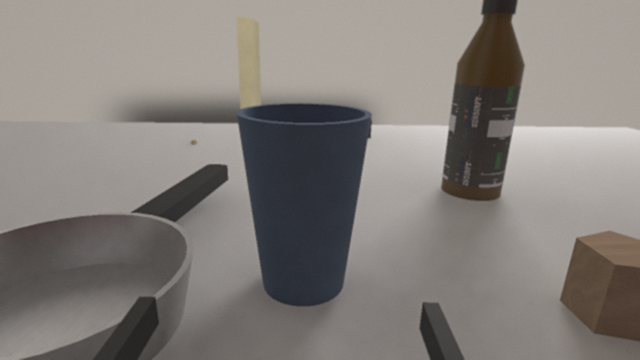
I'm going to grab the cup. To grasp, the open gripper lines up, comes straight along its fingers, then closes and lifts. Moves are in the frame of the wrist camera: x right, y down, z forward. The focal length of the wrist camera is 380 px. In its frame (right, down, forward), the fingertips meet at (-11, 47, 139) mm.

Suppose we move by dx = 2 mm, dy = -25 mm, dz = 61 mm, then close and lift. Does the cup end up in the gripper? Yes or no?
No

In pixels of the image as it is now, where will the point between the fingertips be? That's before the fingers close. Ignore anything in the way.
(302, 222)

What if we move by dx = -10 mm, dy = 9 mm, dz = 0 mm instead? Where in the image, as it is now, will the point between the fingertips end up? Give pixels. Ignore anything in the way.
(262, 334)

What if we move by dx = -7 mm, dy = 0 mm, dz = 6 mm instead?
(273, 305)

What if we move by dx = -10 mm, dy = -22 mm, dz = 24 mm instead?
(270, 240)

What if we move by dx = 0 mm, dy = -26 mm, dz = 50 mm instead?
(297, 222)
